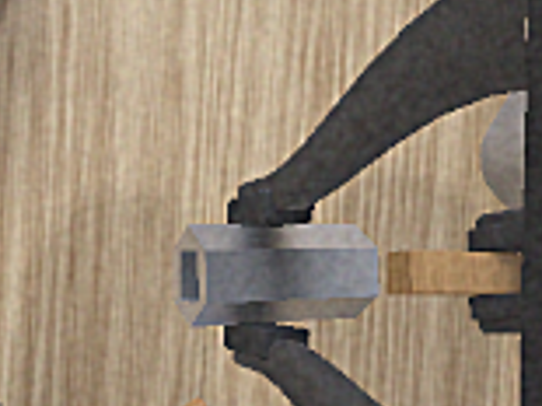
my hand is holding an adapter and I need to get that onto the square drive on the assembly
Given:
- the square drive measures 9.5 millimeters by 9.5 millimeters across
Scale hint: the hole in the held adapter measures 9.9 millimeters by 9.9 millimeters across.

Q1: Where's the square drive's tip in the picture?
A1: [398, 272]
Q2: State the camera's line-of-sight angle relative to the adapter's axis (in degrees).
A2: 58.1
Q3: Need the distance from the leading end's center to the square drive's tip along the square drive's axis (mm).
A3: 12
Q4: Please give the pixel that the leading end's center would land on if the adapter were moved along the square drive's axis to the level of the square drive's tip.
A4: [402, 272]
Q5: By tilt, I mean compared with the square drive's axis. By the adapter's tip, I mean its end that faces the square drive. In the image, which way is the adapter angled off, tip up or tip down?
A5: Tip up
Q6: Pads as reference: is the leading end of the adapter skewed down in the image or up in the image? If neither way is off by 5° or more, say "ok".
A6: ok
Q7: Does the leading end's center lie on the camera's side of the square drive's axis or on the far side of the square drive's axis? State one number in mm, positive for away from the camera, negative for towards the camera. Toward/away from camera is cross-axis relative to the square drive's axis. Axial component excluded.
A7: -1
